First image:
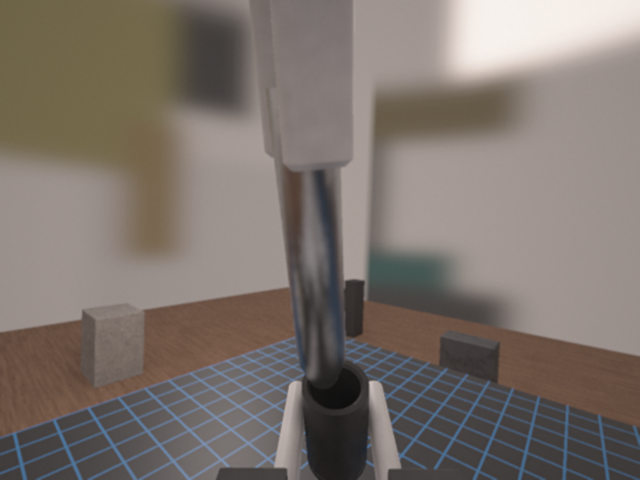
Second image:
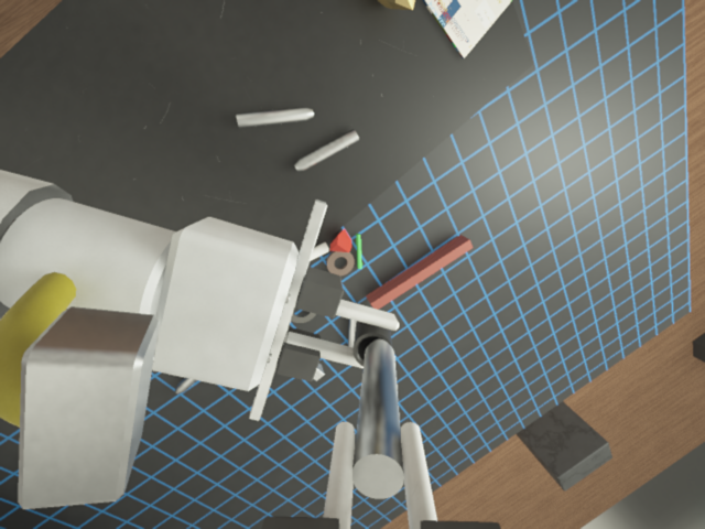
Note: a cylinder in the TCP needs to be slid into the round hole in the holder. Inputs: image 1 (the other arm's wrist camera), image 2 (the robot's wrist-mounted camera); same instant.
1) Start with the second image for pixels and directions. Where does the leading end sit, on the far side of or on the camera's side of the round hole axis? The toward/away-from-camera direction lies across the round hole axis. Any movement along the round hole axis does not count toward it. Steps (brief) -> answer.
The second image: leading end at [379, 347], round hole at [372, 351]
The first image: leading end at [323, 376], round hole at [335, 384]
Let g be the gap along the axis, d the offset away from the second image's camera, and s the offset to the right in the second image
s ≈ 3.7 mm
In the second image it looks -2.2 mm out along the axis: 0.47 g + 0.88 d - 0.02 s = -2.2
In the first image it looks 2.1 mm out along the axis: 0.66 g + 0.27 d + 0.7 s = 2.1
Solving: g = 0.3 mm, d = -2.6 mm
So: Camera's side

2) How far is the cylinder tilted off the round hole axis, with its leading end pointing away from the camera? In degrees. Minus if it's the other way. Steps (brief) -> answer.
If it were straight, the cylinder would be seen about 27° from end-on
It's seen about 26° from end-on
Its tail end leans 27 - 26 = 1° towards the camera, so its leading end points away from the camera
So: 1

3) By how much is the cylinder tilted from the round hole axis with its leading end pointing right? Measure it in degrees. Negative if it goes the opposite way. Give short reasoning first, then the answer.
Leading end at [379, 347]
50 mm back along its center line: [378, 405]
If it were straight, that would be at [382, 409]
The difference has a component of 3.9 px left
At about 2.63 px/mm, that's 3.9 / 2.63 = 1.5 mm
Its tail end leans asin(1.5 / 50) = 2° that way, so its leading end points right
So: 2

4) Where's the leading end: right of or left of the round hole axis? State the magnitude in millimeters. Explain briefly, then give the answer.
Leading end at [379, 347], round hole at [372, 351]
Gap along the axis ≈ 0.3 mm
Pushed straight in, it lands at [379, 346]
Its miss has a component of 7.1 px right
Scale that way ≈ 1.89 px/mm
Offset = 7.1 / 1.89 = 3.8 mm
So: 3.8 mm right
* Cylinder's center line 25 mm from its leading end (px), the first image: [318, 314]
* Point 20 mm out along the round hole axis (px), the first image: [334, 332]
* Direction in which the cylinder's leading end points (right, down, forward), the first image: [0.06, 0.90, 0.42]
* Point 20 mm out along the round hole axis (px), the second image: [372, 371]
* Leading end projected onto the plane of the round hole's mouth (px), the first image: [323, 377]

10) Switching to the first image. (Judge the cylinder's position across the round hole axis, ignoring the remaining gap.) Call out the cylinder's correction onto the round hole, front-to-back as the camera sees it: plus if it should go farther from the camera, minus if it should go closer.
-2.6 mm

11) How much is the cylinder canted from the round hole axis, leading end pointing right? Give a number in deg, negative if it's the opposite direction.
1

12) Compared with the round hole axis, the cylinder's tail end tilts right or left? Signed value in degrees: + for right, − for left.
-1

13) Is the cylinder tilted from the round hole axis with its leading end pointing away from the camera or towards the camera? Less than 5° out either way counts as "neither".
neither

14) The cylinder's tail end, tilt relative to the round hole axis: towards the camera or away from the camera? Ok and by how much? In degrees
2° towards
